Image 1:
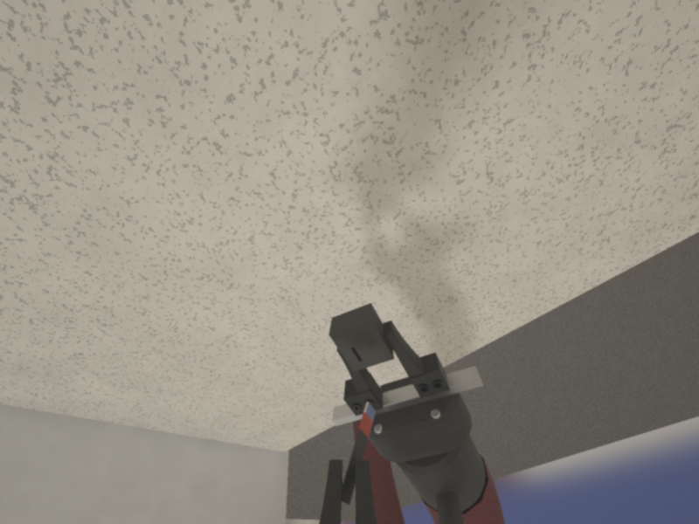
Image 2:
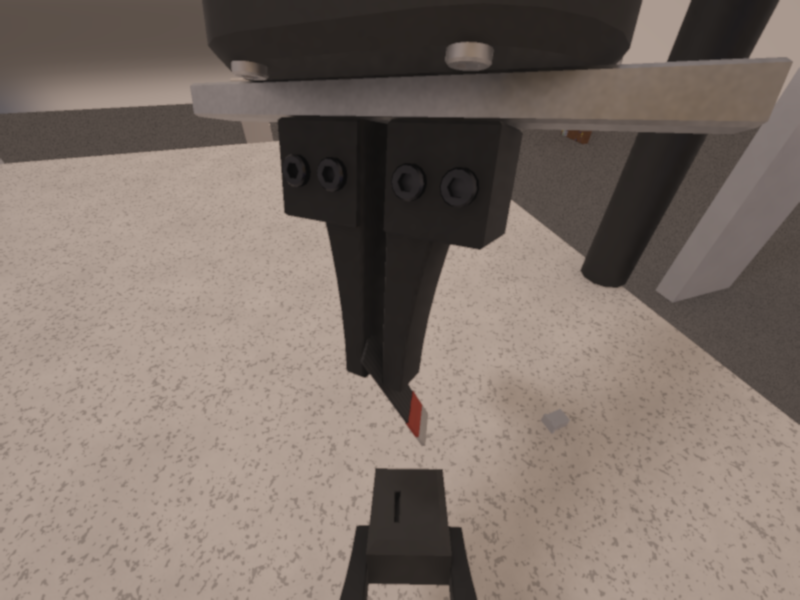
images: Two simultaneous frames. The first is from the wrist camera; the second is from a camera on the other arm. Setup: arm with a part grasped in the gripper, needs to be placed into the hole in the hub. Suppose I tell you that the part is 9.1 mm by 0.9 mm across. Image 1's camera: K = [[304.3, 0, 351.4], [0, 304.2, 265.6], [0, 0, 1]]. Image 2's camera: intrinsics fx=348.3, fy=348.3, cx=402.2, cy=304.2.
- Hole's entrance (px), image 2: x=397, y=505
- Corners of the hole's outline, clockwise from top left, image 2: x=395, y=490, x=399, y=490, x=399, y=521, x=394, y=521

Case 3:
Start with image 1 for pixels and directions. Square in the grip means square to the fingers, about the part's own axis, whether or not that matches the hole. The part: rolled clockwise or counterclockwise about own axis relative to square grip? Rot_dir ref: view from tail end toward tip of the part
Counterclockwise
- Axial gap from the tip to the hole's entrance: 30.5 mm
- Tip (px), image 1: x=371, y=406
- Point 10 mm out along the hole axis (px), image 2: x=396, y=481
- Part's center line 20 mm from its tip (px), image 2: x=391, y=380

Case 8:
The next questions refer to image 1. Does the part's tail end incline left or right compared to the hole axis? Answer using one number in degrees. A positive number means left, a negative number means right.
16

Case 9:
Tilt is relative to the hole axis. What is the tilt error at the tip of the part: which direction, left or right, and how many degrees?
Right, 16°

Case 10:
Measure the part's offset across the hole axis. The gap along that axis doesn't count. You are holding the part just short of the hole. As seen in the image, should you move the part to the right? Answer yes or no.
No

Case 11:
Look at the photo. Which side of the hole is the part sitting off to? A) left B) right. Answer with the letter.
B
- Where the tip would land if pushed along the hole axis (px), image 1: x=371, y=351

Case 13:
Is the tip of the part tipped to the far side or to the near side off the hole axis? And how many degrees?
21° to the near side

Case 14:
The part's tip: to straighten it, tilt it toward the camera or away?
Away, by 21°.
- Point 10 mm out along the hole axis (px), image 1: x=355, y=370
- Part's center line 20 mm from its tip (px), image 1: x=355, y=463
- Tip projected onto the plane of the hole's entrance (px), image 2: x=422, y=509
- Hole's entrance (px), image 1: x=356, y=354

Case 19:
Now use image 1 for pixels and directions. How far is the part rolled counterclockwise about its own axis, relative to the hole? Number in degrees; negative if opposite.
-10
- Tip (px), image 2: x=425, y=429

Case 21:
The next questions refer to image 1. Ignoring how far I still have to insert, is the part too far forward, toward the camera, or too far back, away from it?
It's too far forward.

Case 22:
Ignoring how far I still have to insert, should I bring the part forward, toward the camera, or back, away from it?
I should bring it back.
